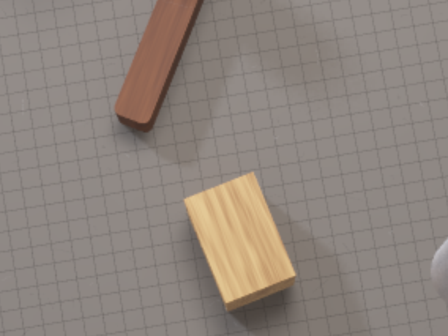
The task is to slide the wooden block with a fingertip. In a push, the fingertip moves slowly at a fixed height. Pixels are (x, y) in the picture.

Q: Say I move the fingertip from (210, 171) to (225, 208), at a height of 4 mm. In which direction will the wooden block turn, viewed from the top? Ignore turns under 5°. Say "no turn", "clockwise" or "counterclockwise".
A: no turn
